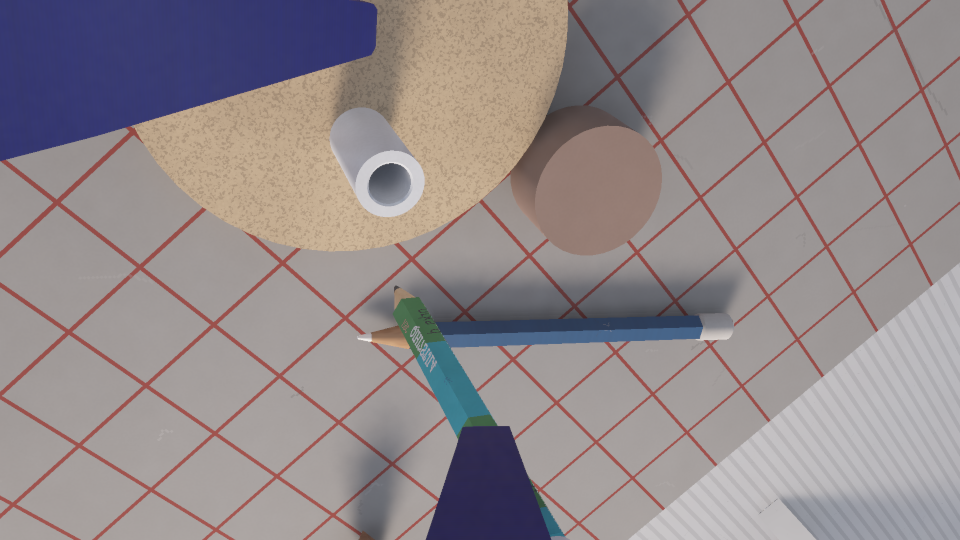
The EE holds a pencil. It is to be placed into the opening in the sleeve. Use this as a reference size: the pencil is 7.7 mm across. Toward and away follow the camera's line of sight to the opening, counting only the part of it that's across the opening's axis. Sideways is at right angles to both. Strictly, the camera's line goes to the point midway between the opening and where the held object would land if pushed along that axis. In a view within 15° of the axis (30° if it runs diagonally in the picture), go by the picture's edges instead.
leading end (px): [395, 286]
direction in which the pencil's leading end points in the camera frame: [-0.30, -0.39, 0.87]
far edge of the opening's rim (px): [399, 201]
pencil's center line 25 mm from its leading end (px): [424, 336]

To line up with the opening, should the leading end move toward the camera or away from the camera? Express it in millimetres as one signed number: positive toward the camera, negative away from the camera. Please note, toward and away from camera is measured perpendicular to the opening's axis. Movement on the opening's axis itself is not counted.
14.5

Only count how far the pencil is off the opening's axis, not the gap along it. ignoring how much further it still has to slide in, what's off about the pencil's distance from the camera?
it's too far
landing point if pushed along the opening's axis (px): [378, 253]

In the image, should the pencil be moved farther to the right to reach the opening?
Yes

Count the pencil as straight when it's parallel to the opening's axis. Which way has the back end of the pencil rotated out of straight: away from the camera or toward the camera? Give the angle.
Toward the camera, 3°

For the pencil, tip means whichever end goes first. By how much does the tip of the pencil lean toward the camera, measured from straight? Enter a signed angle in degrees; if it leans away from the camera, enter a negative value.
-3°
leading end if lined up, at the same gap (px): [409, 213]
